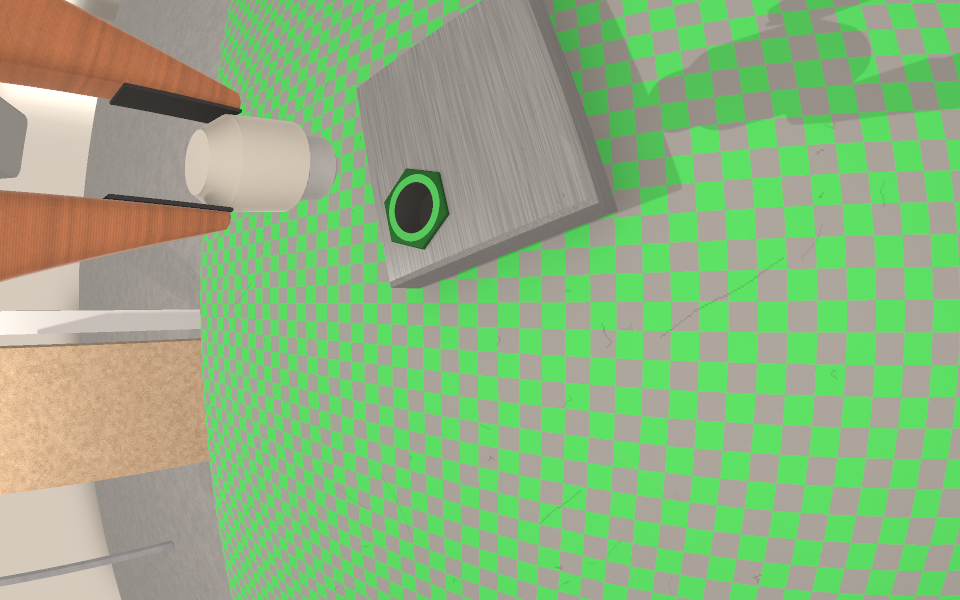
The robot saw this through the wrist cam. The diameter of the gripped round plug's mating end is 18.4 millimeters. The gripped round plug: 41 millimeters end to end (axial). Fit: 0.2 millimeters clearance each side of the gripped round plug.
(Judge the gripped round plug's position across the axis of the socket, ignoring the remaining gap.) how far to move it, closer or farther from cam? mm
farther, 3.3 mm
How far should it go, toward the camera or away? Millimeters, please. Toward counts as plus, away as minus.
-3.3 mm
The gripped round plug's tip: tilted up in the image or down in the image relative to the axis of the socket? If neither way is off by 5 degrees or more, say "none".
Up
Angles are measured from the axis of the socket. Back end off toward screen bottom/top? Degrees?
Toward screen bottom, 6°
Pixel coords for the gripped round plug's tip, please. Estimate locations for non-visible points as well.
(324, 169)
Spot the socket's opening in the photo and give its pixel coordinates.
(413, 207)
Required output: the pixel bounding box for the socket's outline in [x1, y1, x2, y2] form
[394, 181, 432, 233]
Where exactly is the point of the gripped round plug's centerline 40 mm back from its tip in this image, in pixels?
(199, 162)
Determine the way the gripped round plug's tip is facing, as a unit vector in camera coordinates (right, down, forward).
[0.59, -0.11, 0.80]
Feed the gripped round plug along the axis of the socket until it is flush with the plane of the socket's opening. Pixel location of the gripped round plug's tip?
(423, 192)
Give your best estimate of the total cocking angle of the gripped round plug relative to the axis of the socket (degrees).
6 degrees
